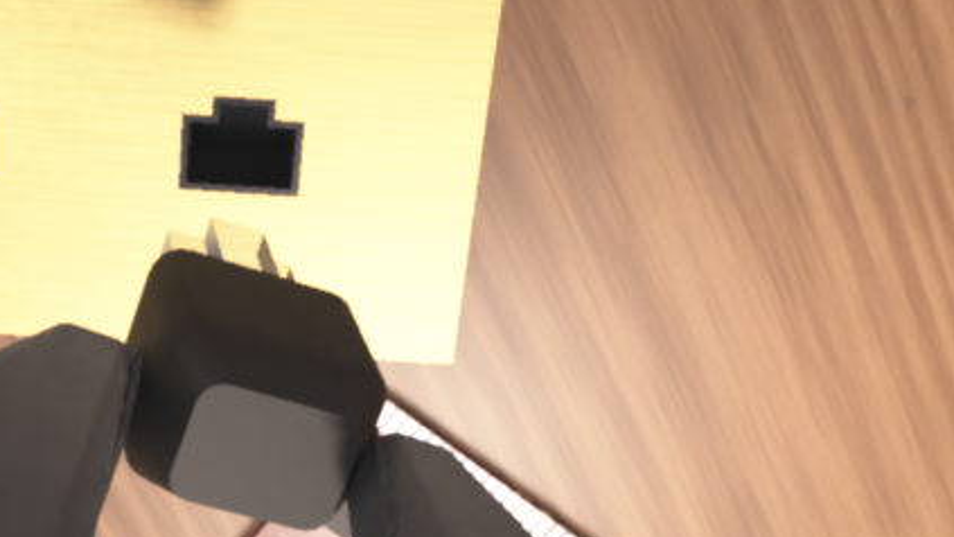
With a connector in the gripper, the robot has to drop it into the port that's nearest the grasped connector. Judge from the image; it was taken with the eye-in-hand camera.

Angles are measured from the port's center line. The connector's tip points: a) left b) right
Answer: a
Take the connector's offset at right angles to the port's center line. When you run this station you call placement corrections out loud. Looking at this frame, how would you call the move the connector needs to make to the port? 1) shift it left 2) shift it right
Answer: 2
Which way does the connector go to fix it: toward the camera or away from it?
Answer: Toward the camera, 1.5 mm.
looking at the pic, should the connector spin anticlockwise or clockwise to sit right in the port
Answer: anticlockwise
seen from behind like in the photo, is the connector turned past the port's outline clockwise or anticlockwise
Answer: clockwise
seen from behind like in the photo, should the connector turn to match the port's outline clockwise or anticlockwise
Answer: anticlockwise
